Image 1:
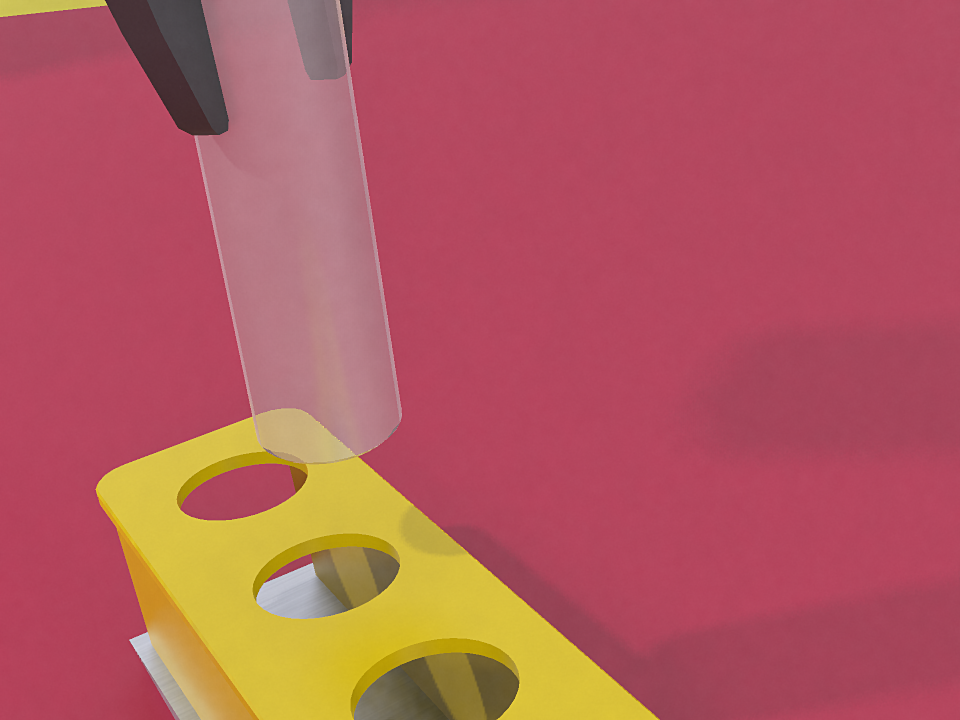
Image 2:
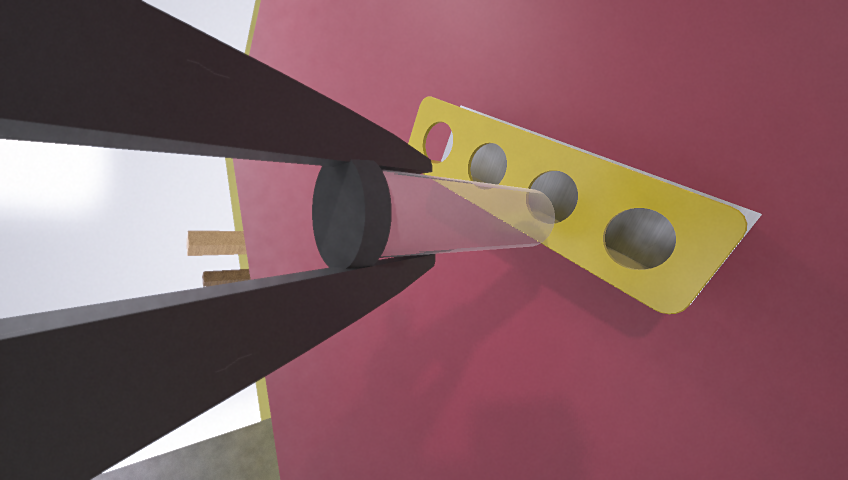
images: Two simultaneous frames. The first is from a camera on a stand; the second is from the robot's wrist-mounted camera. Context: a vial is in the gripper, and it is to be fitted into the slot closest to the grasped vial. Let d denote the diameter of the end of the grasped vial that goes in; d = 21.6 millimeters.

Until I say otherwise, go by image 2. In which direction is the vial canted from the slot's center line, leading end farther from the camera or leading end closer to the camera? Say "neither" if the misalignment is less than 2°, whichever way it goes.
Closer
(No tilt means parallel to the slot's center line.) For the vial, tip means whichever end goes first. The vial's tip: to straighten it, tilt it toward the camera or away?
Away, by 5°.
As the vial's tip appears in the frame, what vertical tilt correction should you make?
Tip tilted up
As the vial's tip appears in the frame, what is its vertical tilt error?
Tip tilted down
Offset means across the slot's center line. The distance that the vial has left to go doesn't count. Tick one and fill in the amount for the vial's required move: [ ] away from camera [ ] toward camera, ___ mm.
Away from camera, 1 mm
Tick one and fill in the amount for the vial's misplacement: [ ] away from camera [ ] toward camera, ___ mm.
Toward camera, 1 mm
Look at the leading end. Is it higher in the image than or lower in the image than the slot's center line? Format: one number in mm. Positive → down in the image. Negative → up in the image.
8
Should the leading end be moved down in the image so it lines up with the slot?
No
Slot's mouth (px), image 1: (326, 574)
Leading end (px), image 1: (330, 427)
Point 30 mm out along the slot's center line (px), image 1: (283, 396)
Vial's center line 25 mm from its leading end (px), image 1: (303, 276)
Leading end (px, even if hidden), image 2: (529, 218)
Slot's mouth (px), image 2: (550, 197)
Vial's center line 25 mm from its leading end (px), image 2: (487, 216)
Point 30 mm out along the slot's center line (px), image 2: (514, 195)
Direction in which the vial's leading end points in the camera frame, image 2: [0.76, -0.03, 0.65]
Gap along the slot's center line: 20 mm
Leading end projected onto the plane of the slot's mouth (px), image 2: (551, 217)
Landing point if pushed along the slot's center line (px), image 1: (356, 544)
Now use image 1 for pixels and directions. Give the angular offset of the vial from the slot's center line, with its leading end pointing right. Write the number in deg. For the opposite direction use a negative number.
-2
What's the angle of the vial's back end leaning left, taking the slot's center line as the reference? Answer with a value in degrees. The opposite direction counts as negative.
-2
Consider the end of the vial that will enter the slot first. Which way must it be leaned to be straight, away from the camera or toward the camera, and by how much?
Toward the camera, 5°
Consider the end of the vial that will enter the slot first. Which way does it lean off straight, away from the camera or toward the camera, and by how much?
Away from the camera, 5°
